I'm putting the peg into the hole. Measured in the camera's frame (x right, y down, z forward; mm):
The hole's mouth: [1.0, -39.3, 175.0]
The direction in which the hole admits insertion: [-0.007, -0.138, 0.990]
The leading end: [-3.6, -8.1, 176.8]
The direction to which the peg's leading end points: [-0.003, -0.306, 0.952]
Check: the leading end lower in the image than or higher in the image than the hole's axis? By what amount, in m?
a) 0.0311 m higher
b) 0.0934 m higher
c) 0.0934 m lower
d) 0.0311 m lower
d

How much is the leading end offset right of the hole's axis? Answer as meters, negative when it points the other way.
-0.0046

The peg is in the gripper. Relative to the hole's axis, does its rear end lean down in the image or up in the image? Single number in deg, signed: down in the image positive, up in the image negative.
10
